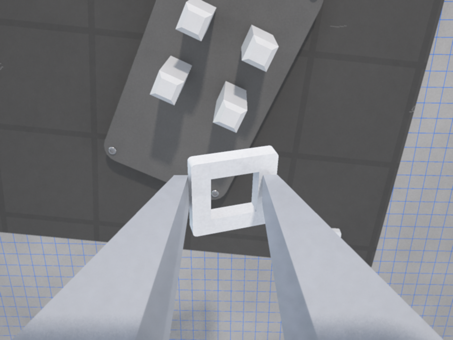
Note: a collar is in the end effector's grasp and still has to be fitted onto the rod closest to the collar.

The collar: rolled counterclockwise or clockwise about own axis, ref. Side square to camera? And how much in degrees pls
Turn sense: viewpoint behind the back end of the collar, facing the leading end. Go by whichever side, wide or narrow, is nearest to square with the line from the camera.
clockwise, 23.7 deg

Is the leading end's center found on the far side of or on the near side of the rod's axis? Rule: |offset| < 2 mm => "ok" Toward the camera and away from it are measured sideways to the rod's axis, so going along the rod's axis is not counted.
ok

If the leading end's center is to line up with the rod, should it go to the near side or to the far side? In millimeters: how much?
far side, 0.3 mm

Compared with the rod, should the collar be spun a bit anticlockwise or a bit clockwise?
clockwise

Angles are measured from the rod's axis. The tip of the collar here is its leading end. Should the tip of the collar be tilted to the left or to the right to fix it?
The tip should be tilted to the right.

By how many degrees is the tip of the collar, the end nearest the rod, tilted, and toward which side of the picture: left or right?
18.6° to the left
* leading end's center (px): (229, 187)
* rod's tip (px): (229, 117)
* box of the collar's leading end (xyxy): [187, 144, 272, 227]
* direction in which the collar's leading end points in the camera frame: [-0.29, -0.53, 0.80]
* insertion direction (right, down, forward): [0.02, -0.41, 0.91]
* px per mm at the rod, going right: 2.4
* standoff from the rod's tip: 66.0 mm
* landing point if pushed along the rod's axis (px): (232, 117)
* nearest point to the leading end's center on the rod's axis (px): (225, 187)
